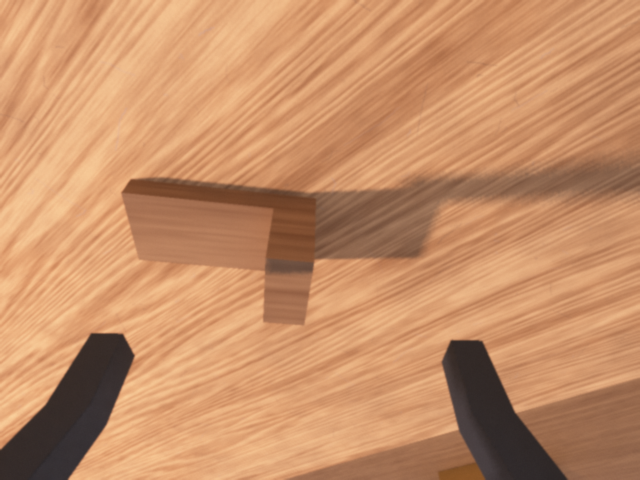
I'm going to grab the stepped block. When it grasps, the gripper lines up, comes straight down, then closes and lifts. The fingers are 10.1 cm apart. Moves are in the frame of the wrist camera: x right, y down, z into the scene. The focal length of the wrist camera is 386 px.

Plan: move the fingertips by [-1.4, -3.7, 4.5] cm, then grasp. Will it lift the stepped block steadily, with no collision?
Yes

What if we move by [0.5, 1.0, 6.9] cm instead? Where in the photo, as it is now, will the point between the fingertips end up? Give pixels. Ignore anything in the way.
[309, 330]

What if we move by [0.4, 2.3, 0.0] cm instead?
[299, 419]

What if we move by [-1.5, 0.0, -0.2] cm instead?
[241, 349]

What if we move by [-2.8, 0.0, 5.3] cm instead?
[236, 315]

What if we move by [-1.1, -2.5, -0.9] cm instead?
[247, 273]

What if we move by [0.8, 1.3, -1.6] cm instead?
[312, 412]
